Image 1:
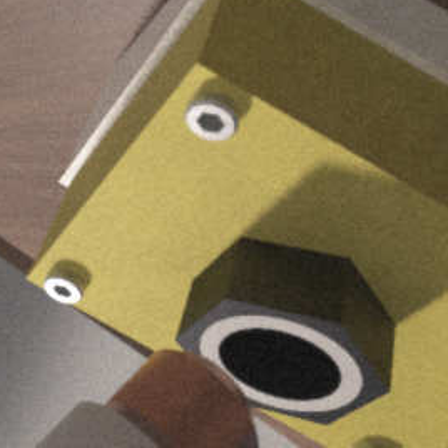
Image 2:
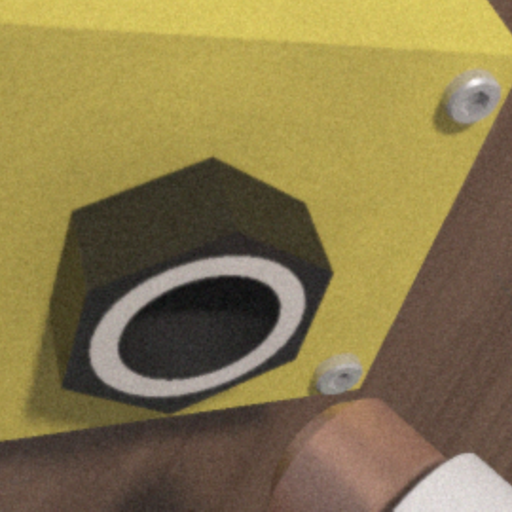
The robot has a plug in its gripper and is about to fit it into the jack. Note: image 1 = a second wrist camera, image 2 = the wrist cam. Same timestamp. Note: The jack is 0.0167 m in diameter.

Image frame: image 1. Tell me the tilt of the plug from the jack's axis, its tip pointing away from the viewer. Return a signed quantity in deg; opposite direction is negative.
+1

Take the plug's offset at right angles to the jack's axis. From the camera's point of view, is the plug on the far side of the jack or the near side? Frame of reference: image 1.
The near side

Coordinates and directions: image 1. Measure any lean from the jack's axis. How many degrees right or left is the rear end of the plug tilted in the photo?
24° left.

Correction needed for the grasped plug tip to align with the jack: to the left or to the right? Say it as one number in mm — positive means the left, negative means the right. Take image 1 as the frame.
-7.2

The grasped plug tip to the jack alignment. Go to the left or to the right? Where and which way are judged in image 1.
Right
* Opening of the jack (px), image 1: (278, 365)
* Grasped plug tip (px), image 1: (214, 390)
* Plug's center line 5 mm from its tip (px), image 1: (188, 419)
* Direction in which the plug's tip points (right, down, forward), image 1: [0.68, -0.47, 0.56]
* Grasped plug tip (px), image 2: (313, 449)
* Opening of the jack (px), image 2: (201, 329)
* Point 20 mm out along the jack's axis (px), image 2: (250, 507)
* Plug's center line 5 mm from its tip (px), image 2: (346, 481)
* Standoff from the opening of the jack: 11.9 mm
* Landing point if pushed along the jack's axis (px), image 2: (282, 356)
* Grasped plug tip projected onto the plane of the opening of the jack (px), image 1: (233, 308)
